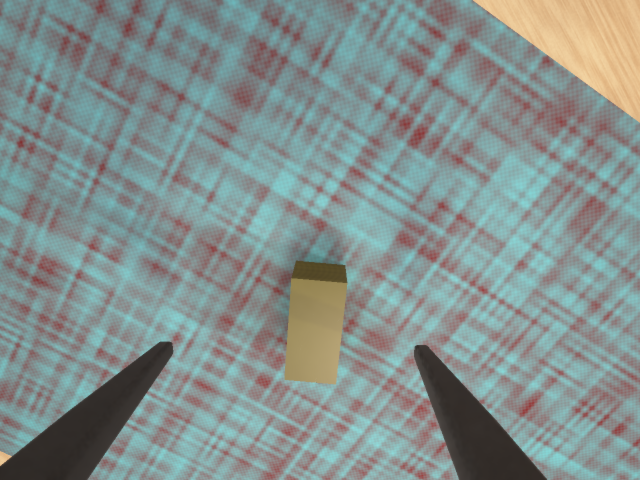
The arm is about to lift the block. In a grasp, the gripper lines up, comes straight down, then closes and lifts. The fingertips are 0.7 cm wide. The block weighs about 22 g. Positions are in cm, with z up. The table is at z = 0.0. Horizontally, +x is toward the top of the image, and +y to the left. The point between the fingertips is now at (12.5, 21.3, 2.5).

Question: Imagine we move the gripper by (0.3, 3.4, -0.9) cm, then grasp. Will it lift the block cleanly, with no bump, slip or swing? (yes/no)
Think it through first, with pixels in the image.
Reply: Open fingertips: (105, 329) and (333, 332)
Their height above the table: 1.6 cm
Way in: a finger hits the block at (335, 345).
Answer: no

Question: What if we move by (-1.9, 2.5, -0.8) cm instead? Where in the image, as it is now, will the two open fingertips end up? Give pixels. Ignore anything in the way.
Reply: (130, 374) and (351, 377)

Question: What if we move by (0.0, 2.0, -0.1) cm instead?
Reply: (128, 345) and (366, 348)

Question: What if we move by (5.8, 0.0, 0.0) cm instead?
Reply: (156, 214) and (424, 215)
